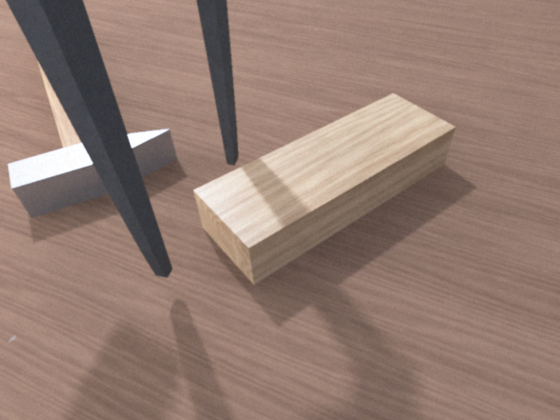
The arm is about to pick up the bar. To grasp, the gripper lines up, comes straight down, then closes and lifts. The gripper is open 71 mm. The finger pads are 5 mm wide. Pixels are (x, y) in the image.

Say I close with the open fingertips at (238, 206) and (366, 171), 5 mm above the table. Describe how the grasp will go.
A finger hits the bar on the way in.
